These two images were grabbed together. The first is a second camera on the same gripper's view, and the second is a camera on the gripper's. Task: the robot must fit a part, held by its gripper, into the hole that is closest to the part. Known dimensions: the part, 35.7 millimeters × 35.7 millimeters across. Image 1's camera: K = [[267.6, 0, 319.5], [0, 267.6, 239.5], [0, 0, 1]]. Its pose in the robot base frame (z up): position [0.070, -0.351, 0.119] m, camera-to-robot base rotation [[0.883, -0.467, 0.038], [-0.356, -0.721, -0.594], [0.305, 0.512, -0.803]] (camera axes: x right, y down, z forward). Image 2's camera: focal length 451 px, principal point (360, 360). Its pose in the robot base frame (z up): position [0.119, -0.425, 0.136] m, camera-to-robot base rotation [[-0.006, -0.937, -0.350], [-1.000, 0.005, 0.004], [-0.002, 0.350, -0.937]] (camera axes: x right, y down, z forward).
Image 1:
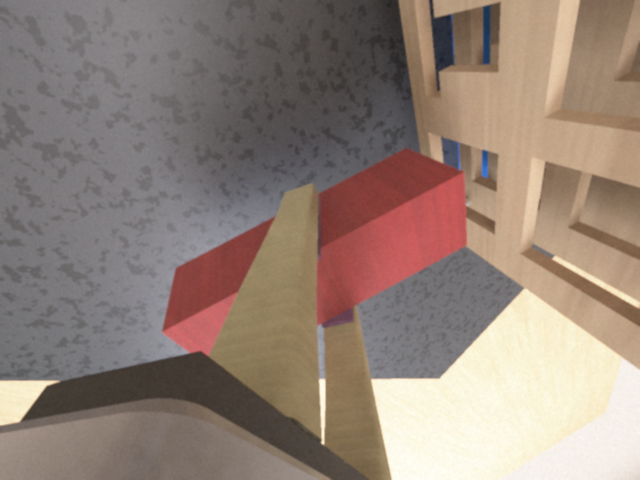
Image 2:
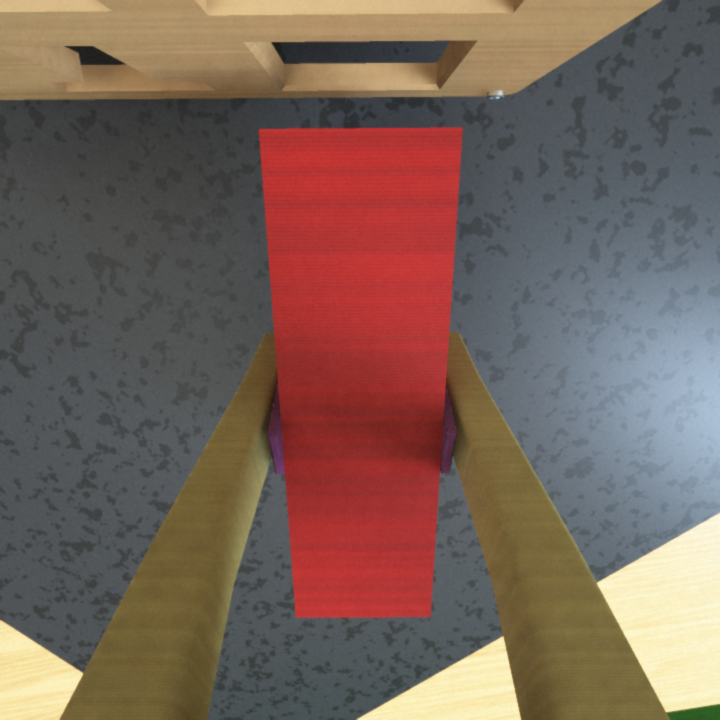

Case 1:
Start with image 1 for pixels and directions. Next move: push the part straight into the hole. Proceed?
Yes. It's lined up and straight, so push it straight in.
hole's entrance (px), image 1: (460, 181)
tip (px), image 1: (435, 194)
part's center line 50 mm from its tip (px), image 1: (335, 247)
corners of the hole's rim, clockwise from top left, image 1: (430, 134), (495, 155), (492, 231), (437, 199)
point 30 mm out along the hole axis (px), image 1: (401, 213)
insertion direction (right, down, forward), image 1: [0.88, -0.47, 0.04]
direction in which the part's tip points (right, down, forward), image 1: [0.88, -0.47, 0.04]
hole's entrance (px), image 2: (360, 70)
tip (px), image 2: (360, 139)
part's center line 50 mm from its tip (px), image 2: (361, 360)
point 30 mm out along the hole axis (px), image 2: (361, 225)
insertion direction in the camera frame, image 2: [-0.01, -0.94, -0.35]
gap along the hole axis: 13 mm
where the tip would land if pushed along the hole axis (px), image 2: (360, 70)
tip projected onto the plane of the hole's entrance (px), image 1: (460, 181)
